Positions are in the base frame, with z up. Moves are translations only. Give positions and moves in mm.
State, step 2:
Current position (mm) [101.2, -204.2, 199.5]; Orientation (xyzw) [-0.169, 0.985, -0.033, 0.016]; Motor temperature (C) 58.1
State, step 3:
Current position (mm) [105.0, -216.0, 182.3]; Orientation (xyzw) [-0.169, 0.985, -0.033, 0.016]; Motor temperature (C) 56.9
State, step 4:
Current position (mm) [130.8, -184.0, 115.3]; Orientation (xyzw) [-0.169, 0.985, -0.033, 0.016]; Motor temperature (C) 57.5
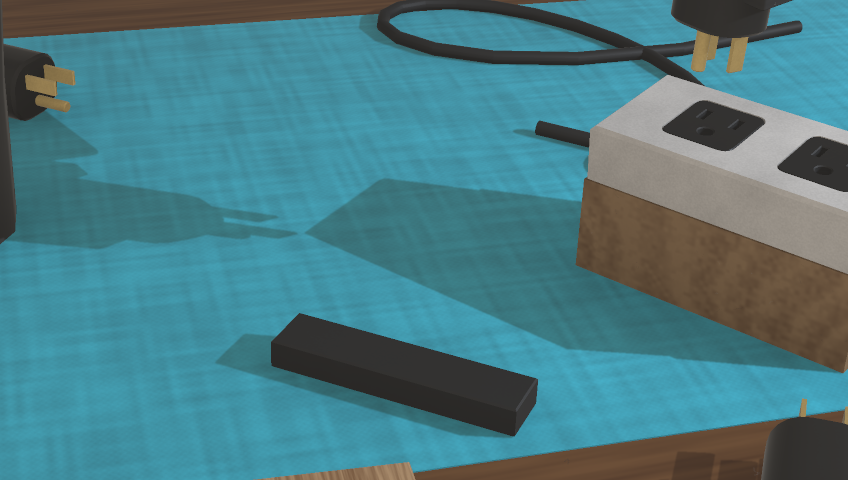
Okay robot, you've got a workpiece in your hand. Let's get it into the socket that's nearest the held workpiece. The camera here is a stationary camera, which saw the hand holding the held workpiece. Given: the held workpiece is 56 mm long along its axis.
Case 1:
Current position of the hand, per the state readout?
[130.8, -184.0, 115.3]
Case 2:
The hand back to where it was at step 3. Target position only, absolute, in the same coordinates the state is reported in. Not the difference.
[105.0, -216.0, 182.3]
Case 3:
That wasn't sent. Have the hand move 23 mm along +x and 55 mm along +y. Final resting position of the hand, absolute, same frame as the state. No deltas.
[153.8, -129.0, 115.3]
